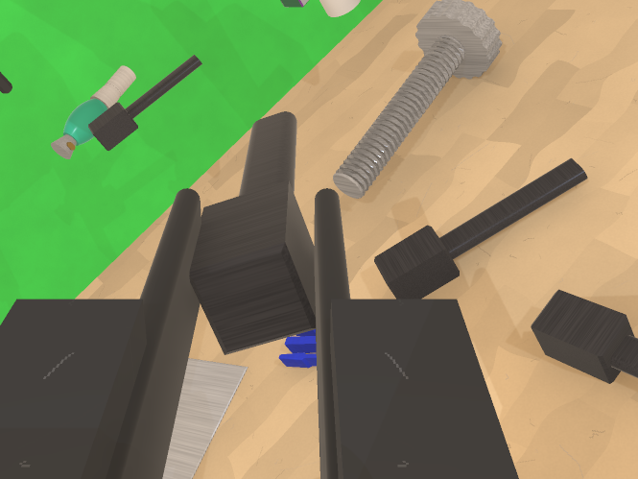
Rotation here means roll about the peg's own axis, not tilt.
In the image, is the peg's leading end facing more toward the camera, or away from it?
away
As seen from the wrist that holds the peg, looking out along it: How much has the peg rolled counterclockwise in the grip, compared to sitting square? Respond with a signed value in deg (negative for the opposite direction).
19
